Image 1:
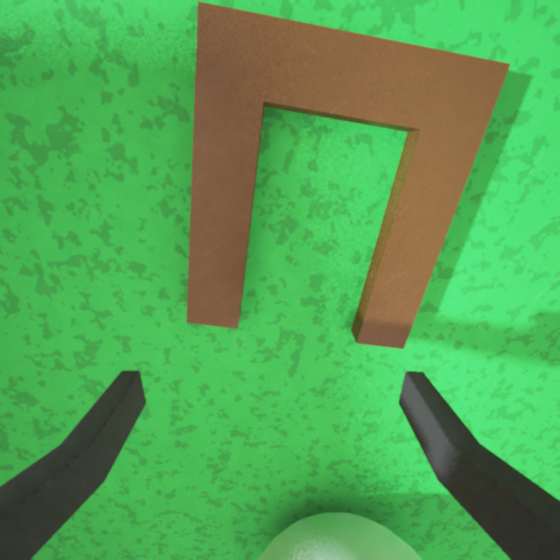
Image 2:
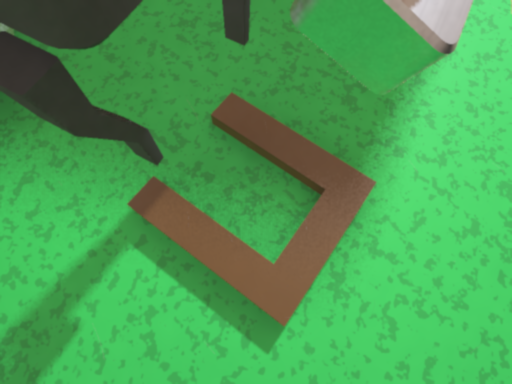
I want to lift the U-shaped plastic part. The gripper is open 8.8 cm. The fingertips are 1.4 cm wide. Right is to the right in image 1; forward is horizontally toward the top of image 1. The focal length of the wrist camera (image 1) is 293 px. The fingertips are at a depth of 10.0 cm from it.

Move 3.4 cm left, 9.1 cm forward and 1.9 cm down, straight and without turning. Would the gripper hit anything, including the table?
No
